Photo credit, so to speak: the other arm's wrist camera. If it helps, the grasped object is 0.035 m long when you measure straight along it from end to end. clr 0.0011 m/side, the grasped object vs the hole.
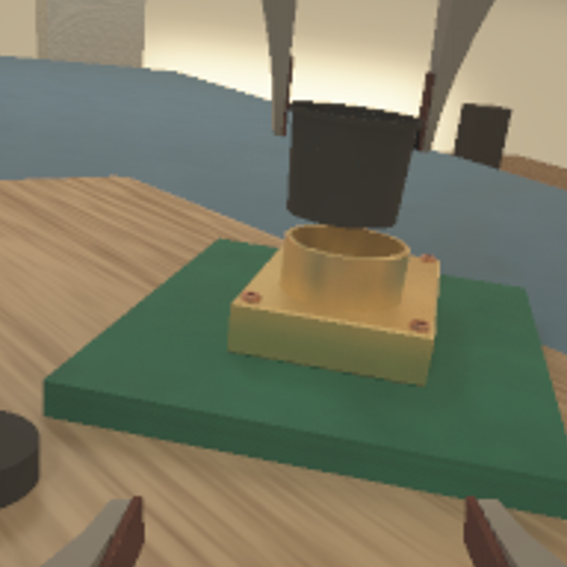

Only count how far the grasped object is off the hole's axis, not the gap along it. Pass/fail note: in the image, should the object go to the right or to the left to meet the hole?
To the right
